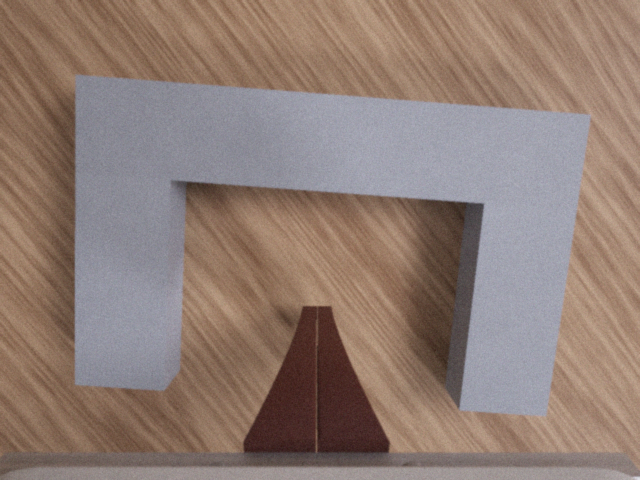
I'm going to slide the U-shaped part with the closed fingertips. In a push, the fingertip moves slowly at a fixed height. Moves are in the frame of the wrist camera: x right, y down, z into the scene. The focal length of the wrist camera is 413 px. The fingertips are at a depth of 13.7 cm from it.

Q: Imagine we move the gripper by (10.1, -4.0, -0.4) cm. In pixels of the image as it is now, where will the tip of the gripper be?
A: (632, 204)

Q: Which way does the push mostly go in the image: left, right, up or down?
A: right

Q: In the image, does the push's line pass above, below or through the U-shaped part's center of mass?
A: Below it

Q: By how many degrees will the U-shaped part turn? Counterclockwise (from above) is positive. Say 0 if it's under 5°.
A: 18
